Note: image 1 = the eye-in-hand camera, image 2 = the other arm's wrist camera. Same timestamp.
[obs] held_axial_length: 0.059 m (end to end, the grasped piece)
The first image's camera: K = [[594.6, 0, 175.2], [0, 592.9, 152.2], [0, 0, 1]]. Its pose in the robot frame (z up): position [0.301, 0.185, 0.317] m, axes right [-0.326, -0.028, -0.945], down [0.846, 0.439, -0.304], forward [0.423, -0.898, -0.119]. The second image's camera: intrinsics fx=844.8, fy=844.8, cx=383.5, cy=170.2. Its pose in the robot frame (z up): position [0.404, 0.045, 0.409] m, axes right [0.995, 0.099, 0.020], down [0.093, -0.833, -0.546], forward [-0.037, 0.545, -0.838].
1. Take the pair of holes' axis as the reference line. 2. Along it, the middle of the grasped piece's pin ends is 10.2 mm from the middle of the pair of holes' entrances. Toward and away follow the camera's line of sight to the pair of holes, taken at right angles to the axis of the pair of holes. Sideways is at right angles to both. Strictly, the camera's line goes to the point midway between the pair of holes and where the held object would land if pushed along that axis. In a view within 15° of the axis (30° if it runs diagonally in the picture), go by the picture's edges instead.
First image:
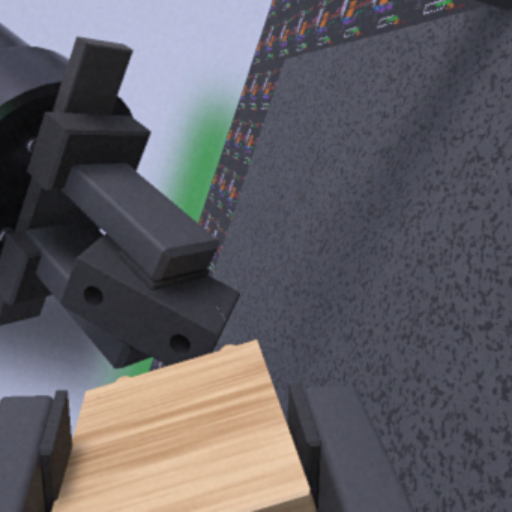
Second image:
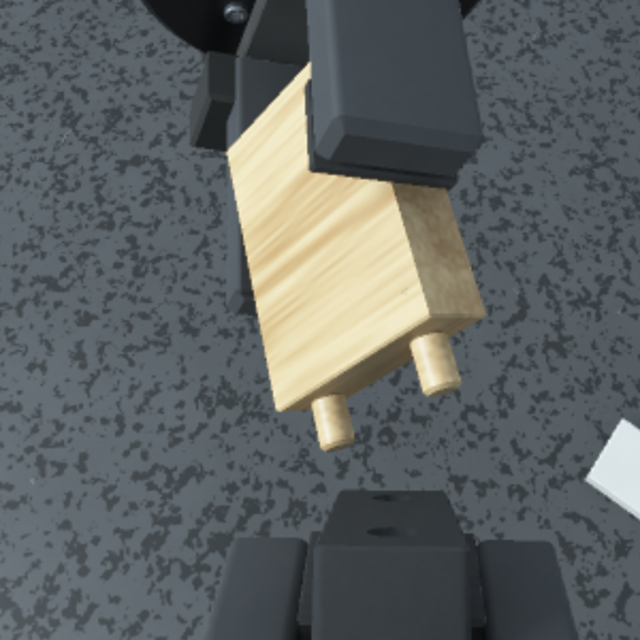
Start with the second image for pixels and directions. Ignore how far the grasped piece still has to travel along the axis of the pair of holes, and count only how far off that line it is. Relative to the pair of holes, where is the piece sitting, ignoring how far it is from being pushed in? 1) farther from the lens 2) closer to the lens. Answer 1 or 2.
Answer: 1
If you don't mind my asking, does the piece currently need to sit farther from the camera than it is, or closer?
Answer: closer
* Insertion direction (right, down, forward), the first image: [0.32, -0.23, 0.92]
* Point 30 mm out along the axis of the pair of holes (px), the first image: x=81, y=389
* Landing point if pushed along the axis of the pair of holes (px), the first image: x=190, y=347
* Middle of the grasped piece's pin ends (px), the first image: x=178, y=370
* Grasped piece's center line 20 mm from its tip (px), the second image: x=356, y=296
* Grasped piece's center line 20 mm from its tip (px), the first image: x=179, y=416
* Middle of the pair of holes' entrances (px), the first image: x=136, y=319
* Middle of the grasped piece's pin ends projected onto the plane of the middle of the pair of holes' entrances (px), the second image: x=387, y=495
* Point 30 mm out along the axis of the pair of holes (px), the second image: x=393, y=275
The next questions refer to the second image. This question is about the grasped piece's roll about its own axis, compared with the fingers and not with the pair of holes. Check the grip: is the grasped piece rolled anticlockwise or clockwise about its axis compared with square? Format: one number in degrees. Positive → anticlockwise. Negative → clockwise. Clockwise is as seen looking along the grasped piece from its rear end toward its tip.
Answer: 16
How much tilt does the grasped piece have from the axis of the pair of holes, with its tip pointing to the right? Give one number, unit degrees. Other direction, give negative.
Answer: 15
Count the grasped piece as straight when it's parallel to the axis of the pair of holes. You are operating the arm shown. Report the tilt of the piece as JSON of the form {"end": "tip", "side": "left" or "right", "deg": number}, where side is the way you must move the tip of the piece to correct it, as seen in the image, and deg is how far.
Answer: {"end": "tip", "side": "left", "deg": 15}
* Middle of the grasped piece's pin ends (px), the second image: x=388, y=421
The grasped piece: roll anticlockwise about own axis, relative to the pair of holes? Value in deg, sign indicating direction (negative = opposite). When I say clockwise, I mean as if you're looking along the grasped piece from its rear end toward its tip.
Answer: 40
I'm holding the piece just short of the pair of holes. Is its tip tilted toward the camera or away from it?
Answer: Toward the camera.
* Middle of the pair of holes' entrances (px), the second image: x=392, y=513
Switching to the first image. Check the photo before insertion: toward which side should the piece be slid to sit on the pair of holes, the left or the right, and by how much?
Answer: The left, 15.3 mm
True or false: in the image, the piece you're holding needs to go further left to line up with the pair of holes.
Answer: True
